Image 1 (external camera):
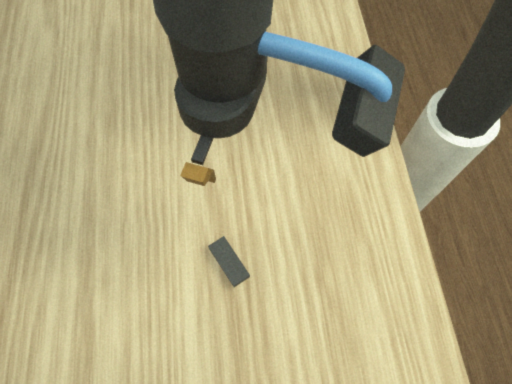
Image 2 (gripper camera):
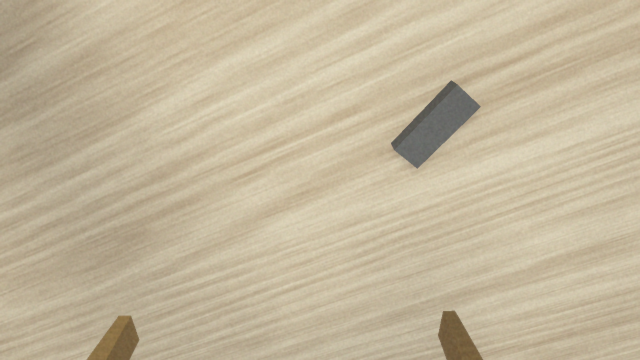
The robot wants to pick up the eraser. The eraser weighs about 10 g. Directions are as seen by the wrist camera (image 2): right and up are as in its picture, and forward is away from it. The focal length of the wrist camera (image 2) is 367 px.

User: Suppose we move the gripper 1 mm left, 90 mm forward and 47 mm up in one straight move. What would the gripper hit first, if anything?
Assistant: Nothing

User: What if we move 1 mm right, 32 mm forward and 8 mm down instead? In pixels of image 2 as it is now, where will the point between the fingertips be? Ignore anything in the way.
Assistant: [297, 315]

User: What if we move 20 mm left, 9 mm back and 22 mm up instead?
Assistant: [220, 264]
